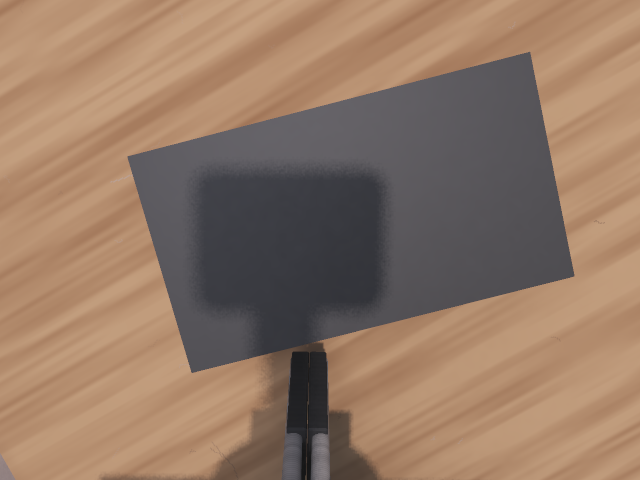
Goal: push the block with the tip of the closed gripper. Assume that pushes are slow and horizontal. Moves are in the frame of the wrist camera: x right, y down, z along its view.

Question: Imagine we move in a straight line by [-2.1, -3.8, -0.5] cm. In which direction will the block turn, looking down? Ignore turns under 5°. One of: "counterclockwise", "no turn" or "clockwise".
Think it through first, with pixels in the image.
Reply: The push goes from [308, 378] to [242, 266].
In the image, it goes mostly up.
The center of mass is at [347, 211].
The push's line passes left of the center of mass.
Pushing up, left of the center of mass, turns it clockwise.
Answer: clockwise

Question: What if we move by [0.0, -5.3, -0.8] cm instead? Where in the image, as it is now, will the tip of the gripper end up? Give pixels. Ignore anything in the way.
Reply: [308, 217]
